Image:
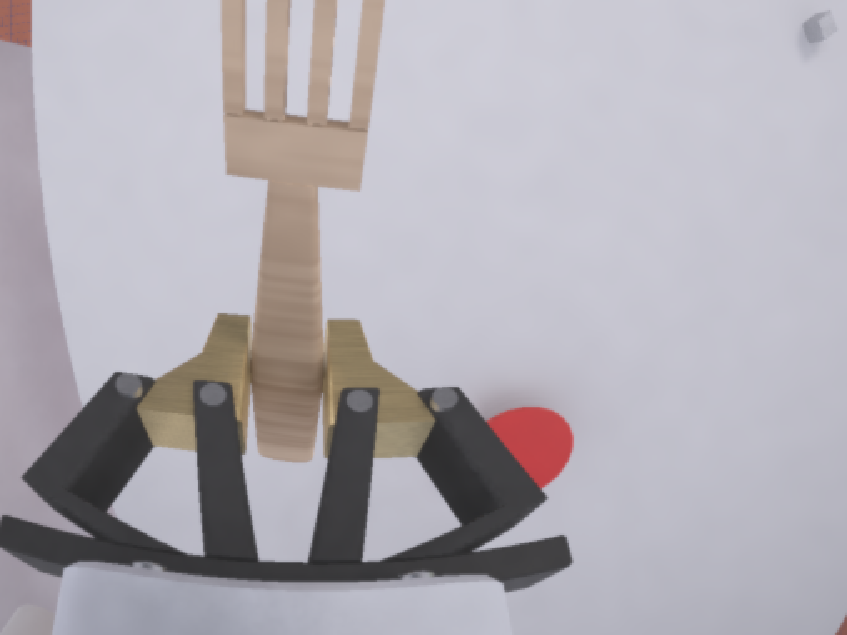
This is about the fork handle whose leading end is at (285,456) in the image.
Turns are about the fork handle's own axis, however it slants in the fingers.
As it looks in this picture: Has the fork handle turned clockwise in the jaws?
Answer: Yes
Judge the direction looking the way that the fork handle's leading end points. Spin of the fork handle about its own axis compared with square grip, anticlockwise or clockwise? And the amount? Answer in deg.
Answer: Clockwise, 6°
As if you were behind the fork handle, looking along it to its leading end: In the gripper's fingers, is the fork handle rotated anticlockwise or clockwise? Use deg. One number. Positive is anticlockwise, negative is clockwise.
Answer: -6
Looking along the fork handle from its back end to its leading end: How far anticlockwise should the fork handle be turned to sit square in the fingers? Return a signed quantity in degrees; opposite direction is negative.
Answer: 6
